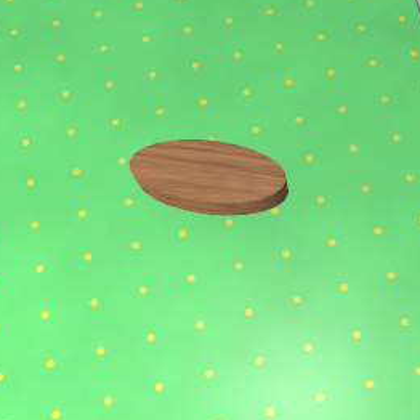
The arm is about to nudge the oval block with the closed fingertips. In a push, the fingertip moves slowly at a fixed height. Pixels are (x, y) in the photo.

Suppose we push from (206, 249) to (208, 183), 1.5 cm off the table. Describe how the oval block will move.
It slides along with almost no turn.
